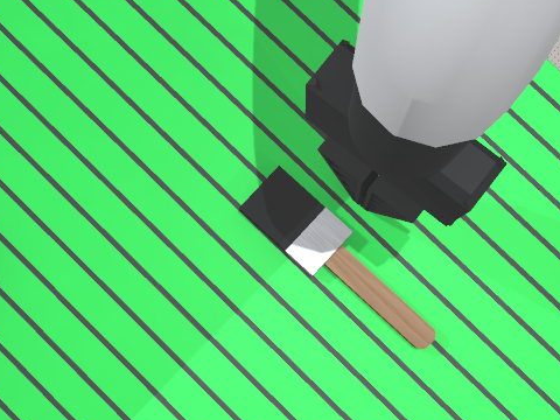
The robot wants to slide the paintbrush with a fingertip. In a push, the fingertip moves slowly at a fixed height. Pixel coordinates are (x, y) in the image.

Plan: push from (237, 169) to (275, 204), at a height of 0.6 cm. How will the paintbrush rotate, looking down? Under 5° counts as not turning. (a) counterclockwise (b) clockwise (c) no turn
c
